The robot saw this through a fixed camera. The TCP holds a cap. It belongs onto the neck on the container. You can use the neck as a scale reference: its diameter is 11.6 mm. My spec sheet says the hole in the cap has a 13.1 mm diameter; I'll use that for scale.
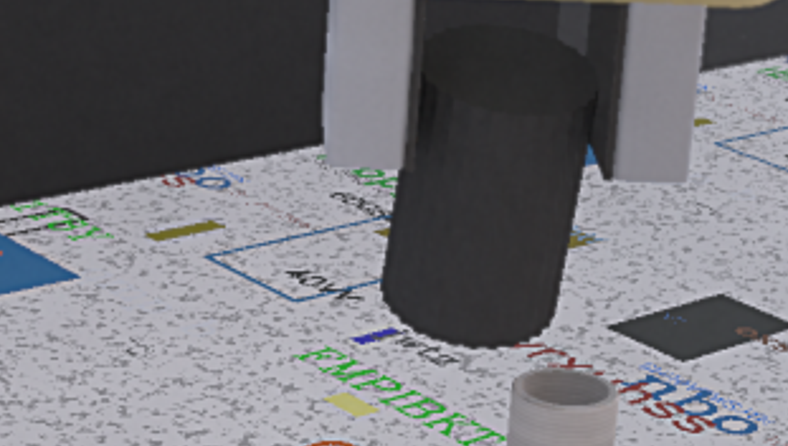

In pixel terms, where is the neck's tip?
(565, 387)
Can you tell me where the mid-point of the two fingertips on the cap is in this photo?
(500, 145)
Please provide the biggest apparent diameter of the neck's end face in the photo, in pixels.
108
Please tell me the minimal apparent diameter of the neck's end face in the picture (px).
42
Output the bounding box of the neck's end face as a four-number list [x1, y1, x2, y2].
[511, 366, 619, 409]
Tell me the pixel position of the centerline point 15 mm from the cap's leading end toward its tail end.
(489, 176)
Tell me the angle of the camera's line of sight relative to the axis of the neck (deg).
67
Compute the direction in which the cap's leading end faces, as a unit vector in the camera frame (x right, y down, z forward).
[-0.15, 0.87, 0.47]
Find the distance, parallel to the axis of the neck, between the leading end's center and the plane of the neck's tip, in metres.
0.010 m
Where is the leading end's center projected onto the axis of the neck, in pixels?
(573, 300)
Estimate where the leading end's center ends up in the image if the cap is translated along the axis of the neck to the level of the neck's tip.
(460, 385)
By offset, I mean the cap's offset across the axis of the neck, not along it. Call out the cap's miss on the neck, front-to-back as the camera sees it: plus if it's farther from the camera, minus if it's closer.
-2 mm
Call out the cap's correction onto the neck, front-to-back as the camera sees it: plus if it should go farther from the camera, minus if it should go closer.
+2 mm
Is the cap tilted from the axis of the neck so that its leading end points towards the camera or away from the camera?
away
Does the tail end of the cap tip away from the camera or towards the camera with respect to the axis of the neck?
towards
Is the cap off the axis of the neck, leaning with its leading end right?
no
